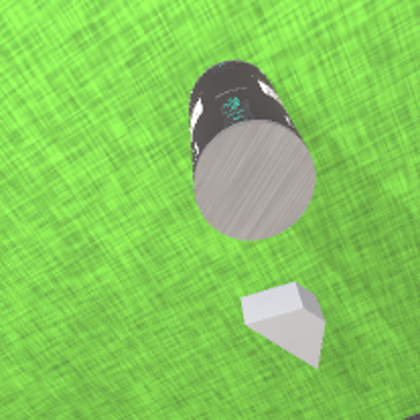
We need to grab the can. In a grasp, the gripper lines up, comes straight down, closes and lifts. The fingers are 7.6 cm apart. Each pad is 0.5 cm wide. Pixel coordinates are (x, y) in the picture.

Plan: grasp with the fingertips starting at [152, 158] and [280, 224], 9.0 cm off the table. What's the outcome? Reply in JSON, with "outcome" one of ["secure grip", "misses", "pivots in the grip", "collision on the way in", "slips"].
{"outcome": "slips"}
